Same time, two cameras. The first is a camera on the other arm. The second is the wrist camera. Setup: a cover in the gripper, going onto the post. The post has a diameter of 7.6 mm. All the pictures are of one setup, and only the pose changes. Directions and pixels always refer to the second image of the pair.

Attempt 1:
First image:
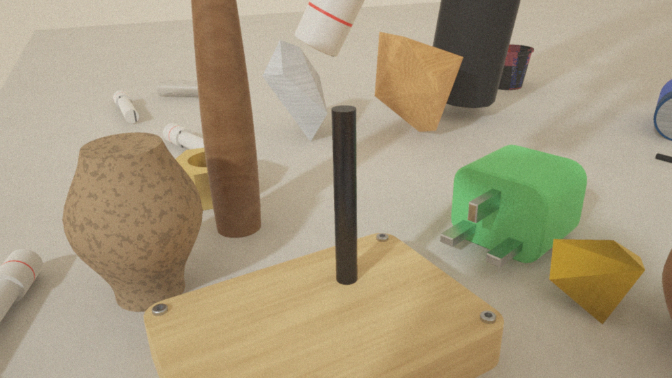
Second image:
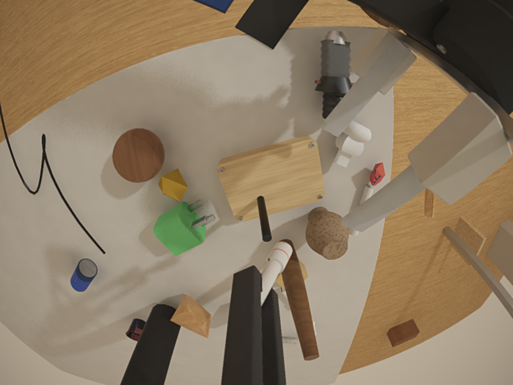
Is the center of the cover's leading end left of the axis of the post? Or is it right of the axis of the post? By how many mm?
10 mm right

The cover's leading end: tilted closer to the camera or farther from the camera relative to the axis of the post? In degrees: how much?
10° farther

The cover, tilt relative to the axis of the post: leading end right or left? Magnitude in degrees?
26° right

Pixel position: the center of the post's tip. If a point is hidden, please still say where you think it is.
(267, 238)

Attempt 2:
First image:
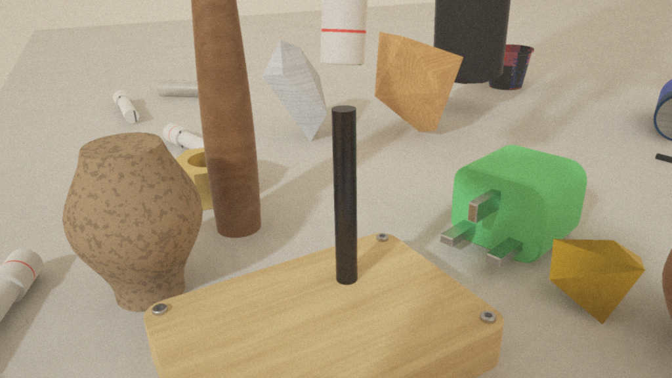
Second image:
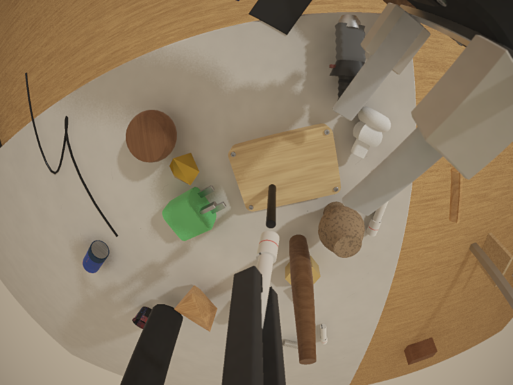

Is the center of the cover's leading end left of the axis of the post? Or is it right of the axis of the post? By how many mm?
0 mm

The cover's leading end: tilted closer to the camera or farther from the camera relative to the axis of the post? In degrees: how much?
7° closer

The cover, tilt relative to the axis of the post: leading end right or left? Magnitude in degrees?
5° right

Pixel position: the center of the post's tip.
(270, 224)

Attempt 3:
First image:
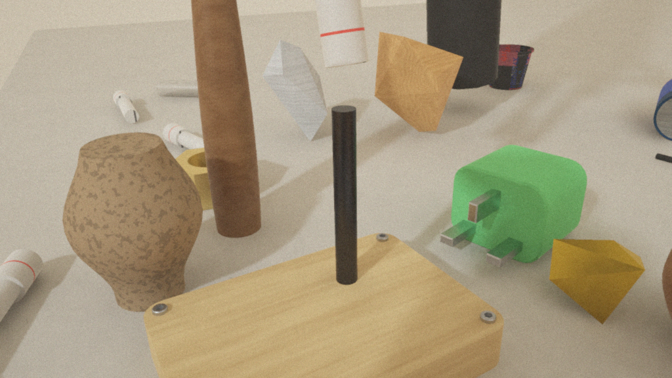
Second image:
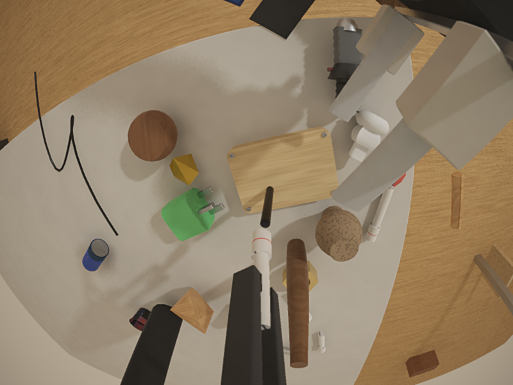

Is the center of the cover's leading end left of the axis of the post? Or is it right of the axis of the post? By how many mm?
1 mm left

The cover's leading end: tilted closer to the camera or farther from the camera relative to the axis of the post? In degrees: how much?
11° closer

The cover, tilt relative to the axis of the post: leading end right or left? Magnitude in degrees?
6° left

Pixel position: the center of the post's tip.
(265, 223)

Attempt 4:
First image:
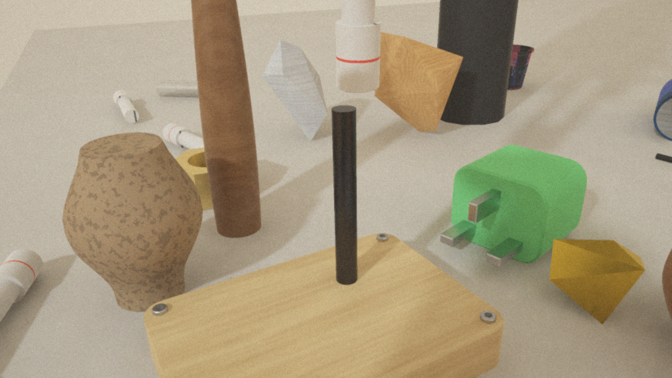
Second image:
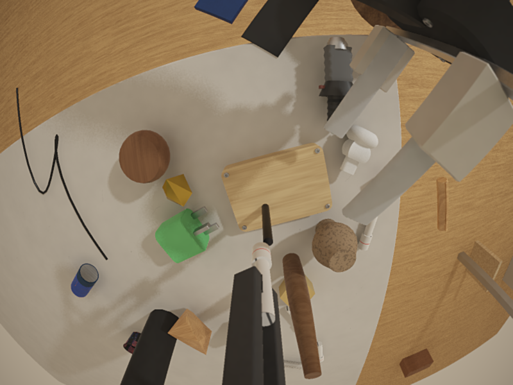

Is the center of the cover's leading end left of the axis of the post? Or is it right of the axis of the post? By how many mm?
5 mm left

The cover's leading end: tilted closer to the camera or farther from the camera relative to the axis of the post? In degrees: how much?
4° farther

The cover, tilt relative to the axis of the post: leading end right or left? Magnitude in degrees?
1° left

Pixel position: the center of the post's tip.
(268, 241)

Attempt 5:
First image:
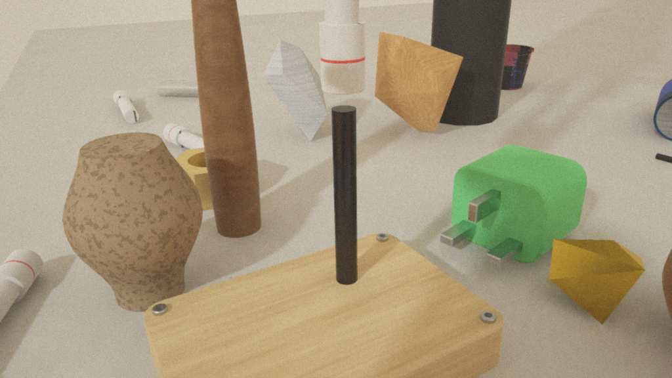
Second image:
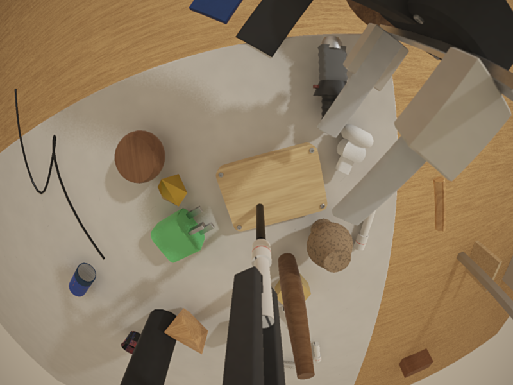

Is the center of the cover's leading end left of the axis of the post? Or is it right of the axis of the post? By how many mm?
0 mm

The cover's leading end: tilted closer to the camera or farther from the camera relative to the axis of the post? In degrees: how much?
0°

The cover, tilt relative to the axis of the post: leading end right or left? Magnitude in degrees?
0°

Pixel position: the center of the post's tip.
(261, 241)

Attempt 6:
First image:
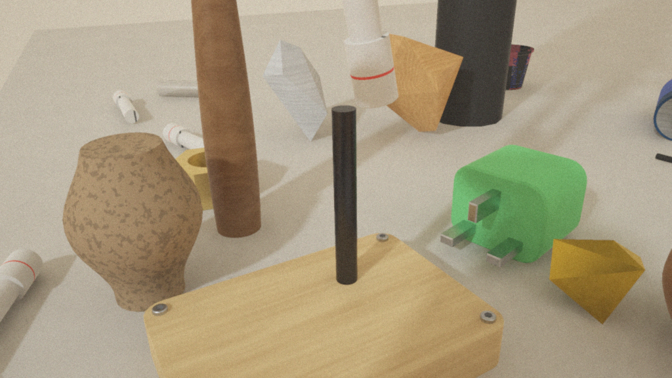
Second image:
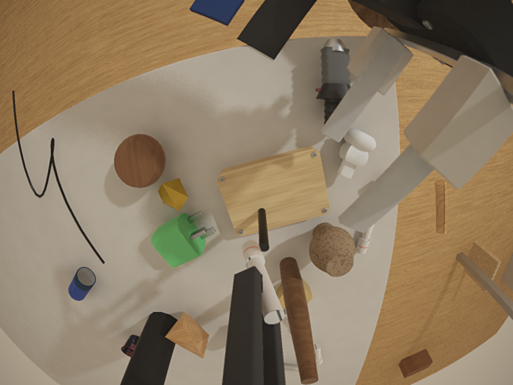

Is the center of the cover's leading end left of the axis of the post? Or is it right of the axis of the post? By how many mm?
10 mm left

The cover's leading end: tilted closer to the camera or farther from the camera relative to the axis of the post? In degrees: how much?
2° farther

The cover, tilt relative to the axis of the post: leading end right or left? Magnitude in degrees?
11° left

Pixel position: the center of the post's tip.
(264, 247)
